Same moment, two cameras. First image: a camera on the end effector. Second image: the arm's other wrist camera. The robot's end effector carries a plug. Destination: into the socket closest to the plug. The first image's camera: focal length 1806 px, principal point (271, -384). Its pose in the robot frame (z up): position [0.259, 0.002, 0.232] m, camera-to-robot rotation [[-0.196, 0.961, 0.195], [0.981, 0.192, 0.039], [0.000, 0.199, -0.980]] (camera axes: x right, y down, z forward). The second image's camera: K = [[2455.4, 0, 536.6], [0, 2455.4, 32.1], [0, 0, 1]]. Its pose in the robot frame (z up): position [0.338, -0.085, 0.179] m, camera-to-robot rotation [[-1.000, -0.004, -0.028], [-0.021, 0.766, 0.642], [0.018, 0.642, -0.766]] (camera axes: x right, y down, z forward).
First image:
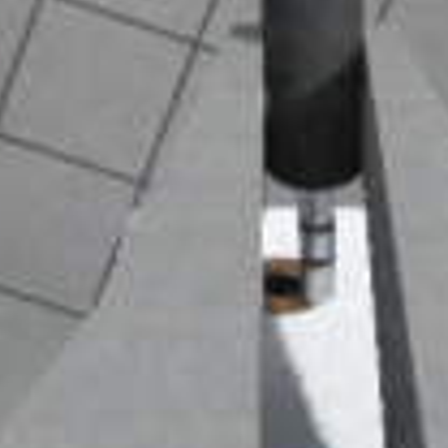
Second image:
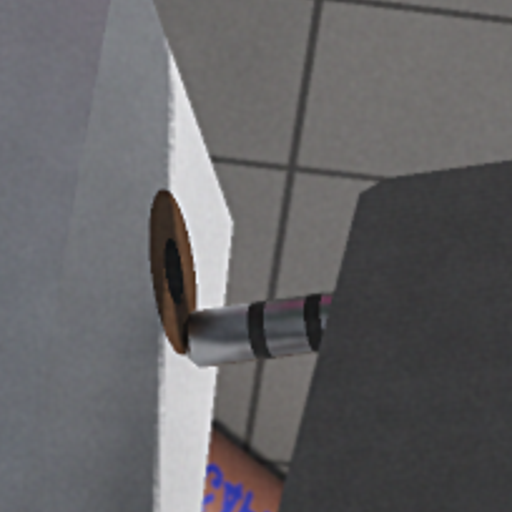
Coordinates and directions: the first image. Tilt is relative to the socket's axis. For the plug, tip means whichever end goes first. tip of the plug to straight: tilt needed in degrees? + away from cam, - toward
-2°

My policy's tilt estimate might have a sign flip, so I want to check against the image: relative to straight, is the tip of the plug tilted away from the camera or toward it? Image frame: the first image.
The tip is tilted away from the camera.

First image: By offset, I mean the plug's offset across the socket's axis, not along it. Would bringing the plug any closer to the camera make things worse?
Yes

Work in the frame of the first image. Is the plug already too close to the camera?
Yes

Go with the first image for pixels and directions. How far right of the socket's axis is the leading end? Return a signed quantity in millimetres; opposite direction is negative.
3.7
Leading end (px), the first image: (317, 297)
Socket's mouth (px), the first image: (279, 285)
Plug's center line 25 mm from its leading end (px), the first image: (312, 56)
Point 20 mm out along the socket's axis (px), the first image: (279, 93)
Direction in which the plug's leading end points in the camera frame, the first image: [0.03, 0.97, 0.23]
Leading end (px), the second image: (189, 340)
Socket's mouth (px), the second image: (173, 271)
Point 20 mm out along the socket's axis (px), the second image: (498, 226)
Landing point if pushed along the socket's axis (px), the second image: (185, 340)
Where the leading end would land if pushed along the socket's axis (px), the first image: (317, 299)
